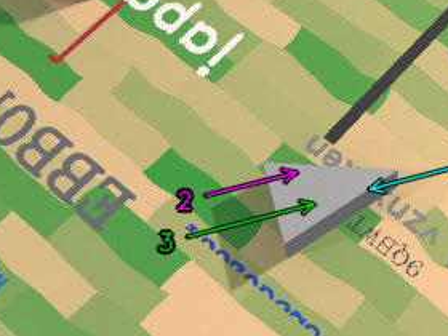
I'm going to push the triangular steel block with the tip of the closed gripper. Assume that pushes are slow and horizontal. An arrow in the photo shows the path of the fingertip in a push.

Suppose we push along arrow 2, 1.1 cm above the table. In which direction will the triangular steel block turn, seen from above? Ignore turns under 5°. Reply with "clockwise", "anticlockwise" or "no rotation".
clockwise
